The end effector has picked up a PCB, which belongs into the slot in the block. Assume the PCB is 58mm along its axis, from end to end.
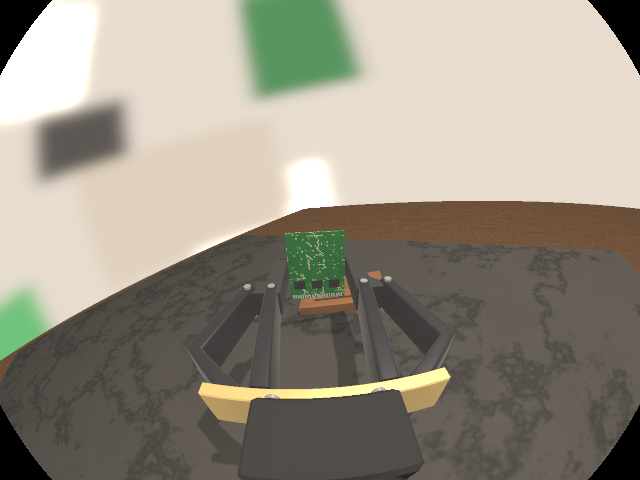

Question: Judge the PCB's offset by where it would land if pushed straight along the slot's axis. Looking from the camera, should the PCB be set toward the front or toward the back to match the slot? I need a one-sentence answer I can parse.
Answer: It should be set toward the back.

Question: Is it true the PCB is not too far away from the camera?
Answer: Yes

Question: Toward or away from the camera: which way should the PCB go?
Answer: Away from the camera

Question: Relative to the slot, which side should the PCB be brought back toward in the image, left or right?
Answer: Right

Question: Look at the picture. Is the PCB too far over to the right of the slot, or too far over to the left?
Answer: left

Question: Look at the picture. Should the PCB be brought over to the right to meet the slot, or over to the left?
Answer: right

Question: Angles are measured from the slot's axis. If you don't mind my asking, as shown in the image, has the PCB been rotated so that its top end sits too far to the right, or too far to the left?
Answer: Its top end sits 9° too far to the right.

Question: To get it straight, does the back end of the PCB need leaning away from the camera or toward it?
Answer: Away from the camera

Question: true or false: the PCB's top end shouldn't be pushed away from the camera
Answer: false

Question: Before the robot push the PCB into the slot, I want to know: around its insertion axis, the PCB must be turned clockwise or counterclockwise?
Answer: Clockwise

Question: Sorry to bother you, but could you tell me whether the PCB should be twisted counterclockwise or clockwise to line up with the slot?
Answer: Clockwise
